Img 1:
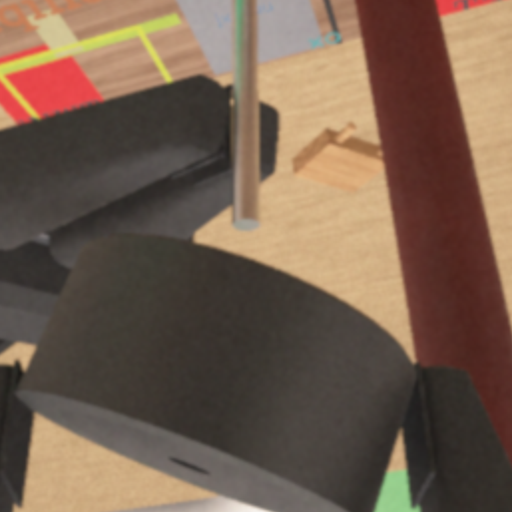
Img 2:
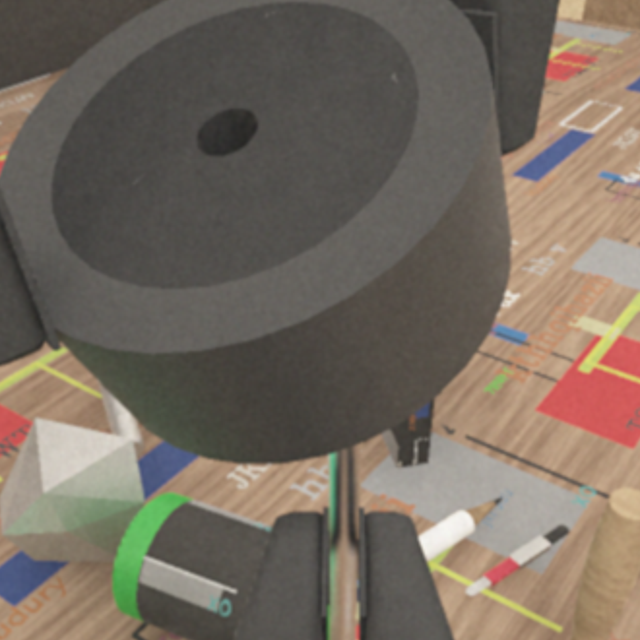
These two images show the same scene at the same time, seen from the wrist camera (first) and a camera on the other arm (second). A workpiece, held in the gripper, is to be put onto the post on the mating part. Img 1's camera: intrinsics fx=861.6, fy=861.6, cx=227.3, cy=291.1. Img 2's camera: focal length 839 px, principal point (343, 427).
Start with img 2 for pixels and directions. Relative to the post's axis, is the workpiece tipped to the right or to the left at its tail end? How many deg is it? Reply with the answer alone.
Left, 15°
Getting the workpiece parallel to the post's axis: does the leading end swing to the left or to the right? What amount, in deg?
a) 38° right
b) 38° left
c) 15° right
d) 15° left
d
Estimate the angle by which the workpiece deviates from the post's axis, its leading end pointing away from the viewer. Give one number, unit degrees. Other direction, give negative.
+14
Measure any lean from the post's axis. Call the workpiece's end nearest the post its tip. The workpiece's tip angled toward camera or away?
away
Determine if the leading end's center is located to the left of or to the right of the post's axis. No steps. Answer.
Left
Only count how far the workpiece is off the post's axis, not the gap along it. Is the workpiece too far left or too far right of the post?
left
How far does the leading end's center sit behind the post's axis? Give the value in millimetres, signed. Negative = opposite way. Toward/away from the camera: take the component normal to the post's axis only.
+6.9
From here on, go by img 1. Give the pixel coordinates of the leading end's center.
(245, 319)
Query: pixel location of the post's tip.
(246, 225)
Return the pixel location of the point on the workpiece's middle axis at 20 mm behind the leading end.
(192, 457)
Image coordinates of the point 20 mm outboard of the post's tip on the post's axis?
(246, 350)
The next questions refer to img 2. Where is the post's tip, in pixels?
(345, 429)
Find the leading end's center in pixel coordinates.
(296, 275)
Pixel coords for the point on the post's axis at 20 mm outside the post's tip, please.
(346, 300)
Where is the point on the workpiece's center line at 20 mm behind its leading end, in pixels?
(231, 142)
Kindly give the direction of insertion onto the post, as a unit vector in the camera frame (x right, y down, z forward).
[-0.01, 0.68, 0.73]
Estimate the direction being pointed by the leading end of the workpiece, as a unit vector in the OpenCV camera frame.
[0.25, 0.47, 0.85]
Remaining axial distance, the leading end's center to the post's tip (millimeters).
18.2 mm
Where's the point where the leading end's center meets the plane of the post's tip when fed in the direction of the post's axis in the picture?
(301, 391)
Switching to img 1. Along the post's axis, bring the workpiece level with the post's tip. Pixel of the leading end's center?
(244, 199)
